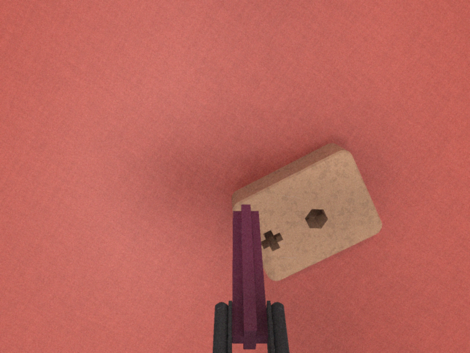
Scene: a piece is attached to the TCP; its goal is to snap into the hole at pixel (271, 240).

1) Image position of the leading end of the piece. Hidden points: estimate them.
(245,213)

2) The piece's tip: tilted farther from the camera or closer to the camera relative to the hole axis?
Closer

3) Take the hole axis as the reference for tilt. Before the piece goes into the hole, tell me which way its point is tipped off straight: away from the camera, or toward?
Toward

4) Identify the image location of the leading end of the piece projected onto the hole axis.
(282,274)

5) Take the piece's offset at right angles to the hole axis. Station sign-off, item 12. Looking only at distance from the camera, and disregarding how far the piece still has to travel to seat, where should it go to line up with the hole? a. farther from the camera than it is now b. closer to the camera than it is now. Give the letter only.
a

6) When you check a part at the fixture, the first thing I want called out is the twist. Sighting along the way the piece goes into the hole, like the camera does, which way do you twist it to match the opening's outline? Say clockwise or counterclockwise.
counterclockwise

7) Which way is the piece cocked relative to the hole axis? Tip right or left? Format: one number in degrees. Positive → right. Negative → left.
7

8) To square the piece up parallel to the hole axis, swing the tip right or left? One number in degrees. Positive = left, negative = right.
7

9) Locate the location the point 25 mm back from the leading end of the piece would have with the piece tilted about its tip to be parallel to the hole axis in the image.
(250,240)

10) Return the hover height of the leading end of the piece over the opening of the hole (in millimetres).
33.2

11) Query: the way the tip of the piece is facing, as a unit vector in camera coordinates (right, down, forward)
[0.00, -0.60, 0.80]

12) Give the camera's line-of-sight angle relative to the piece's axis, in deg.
43

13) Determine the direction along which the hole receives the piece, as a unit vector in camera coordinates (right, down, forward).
[-0.04, -0.26, 0.96]

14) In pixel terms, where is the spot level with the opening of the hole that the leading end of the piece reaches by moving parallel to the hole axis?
(241,189)

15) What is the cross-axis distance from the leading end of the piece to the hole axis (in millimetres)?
32.3
